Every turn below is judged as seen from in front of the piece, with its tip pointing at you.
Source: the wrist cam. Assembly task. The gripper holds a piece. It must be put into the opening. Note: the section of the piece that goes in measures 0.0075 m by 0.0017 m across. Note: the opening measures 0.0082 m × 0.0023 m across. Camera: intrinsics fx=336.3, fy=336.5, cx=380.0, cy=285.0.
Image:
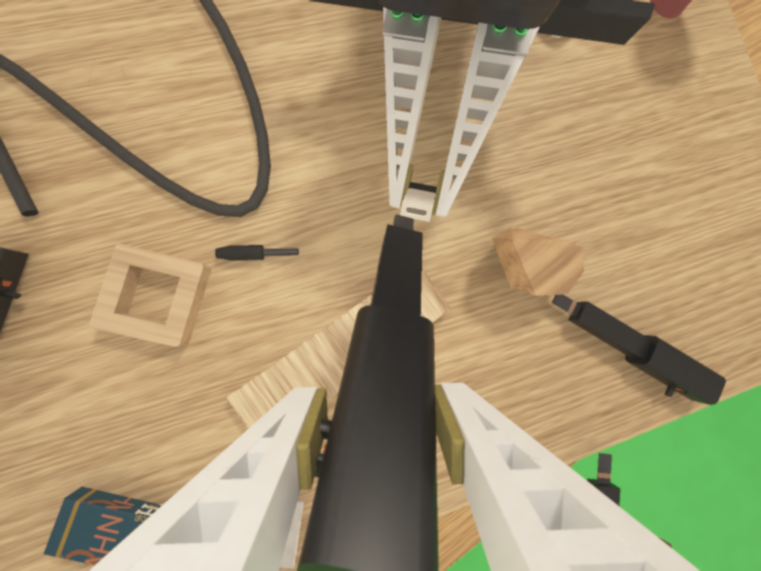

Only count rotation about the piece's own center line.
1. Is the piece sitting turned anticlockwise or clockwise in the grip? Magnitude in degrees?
13° anticlockwise
